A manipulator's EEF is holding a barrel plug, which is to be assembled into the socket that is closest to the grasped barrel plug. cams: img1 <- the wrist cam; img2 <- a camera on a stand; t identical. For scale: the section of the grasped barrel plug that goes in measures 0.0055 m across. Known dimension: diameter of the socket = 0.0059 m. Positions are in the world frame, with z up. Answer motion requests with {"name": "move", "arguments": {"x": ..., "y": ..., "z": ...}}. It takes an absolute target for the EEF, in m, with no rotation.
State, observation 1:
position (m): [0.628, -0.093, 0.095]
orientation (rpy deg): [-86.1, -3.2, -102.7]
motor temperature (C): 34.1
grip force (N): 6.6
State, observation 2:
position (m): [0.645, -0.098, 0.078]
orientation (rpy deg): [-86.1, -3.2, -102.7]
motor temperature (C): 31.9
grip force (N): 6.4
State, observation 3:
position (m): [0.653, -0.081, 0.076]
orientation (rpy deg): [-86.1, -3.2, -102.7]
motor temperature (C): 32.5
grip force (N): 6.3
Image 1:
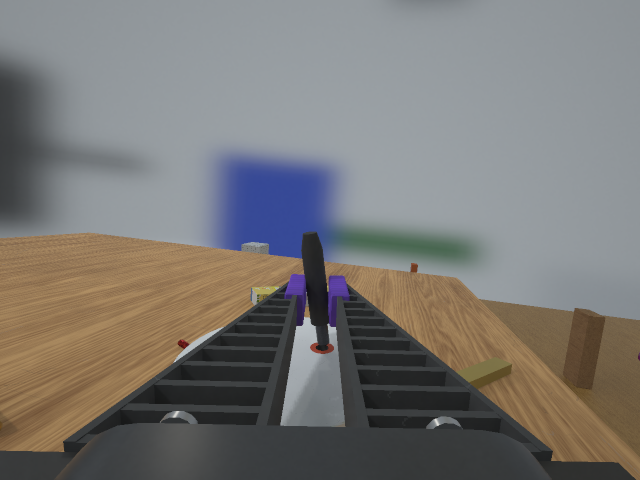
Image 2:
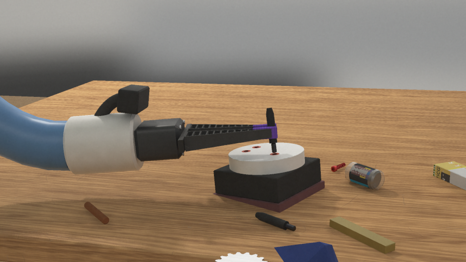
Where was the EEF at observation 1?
[0.628, -0.093, 0.095]
